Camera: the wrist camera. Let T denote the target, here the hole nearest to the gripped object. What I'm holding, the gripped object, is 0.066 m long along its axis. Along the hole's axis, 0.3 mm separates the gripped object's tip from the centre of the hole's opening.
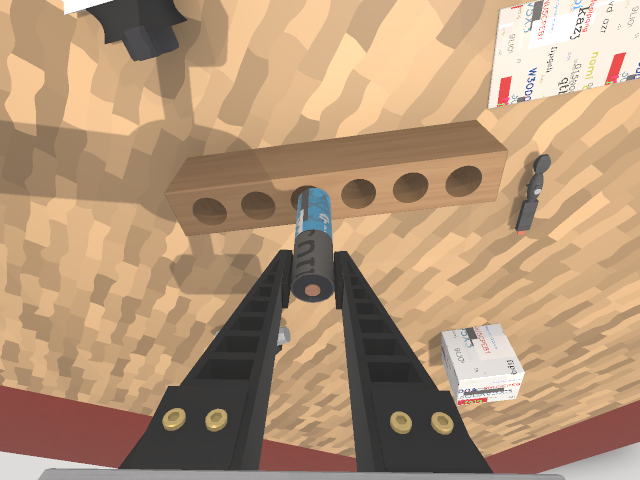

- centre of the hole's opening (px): [307, 200]
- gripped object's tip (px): [314, 201]
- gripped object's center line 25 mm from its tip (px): [313, 229]
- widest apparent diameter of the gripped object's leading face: 32 px
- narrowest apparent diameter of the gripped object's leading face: 27 px
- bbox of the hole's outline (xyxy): [290, 185, 325, 214]
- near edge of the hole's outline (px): [307, 185]
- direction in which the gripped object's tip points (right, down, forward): [0.00, -0.64, 0.77]
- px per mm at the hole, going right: 1.8
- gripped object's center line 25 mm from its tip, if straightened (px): [314, 228]
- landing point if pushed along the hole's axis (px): [314, 201]
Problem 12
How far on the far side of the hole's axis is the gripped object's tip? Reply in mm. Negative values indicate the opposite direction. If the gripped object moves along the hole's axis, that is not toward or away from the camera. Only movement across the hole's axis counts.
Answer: +0.6
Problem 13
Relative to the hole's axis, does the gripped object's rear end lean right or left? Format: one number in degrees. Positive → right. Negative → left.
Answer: -1
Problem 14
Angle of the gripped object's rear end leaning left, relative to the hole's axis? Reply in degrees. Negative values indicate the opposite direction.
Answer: +1
